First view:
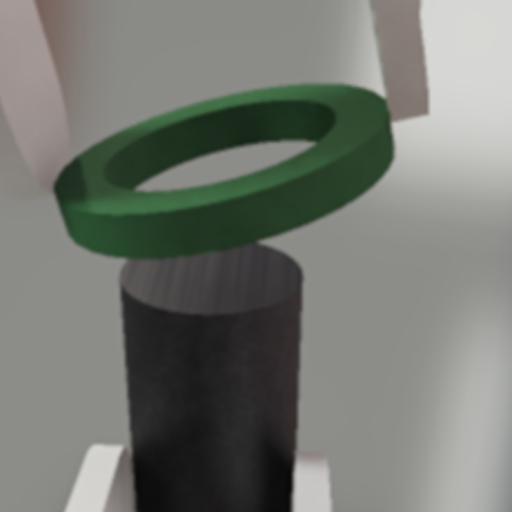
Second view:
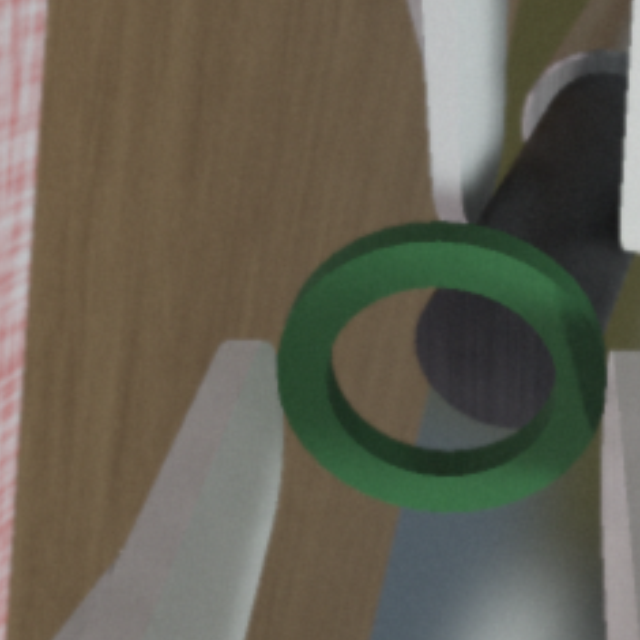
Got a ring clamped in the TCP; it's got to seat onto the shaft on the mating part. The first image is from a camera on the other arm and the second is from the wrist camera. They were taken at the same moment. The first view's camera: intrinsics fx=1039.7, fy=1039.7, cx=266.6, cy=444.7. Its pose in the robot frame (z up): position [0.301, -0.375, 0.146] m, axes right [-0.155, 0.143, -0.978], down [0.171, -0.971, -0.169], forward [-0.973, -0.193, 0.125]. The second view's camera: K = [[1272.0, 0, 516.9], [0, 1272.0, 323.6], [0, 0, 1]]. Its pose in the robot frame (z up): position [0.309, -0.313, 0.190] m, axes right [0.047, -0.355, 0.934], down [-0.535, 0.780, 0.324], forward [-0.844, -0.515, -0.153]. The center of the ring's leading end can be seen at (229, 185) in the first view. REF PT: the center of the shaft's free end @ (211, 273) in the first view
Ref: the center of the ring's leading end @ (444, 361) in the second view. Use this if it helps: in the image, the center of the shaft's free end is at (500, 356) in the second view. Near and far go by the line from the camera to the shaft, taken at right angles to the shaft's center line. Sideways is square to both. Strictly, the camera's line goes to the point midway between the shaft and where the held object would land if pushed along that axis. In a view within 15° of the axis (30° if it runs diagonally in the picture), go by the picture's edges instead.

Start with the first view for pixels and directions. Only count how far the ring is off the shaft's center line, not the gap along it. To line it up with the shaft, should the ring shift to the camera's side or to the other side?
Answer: the other side
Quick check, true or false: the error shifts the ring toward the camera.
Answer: True
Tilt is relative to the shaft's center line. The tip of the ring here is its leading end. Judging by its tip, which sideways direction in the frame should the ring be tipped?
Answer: Left
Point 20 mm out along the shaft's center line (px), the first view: (208, 75)
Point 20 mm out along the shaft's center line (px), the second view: (443, 472)
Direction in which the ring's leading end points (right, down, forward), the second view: [0.02, -0.54, 0.84]
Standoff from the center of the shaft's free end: 1.2 cm
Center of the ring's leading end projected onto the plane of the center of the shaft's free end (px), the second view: (479, 299)
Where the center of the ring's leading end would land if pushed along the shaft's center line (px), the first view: (230, 302)
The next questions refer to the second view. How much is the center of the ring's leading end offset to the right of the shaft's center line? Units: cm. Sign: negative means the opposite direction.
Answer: -0.5
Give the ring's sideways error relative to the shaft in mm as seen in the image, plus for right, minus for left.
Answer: -5 mm
